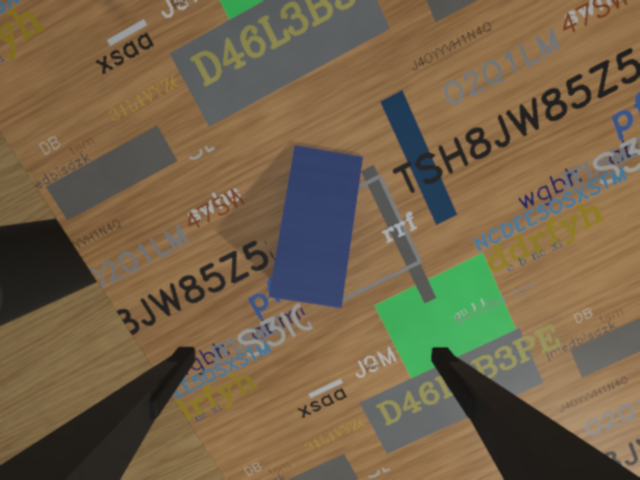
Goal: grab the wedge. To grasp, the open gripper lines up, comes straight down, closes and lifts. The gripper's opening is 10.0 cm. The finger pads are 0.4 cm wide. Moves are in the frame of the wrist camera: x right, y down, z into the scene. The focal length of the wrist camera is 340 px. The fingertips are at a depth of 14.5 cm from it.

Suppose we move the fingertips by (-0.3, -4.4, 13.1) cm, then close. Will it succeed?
Yes

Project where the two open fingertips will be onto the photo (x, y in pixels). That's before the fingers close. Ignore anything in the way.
(250, 244) and (374, 245)
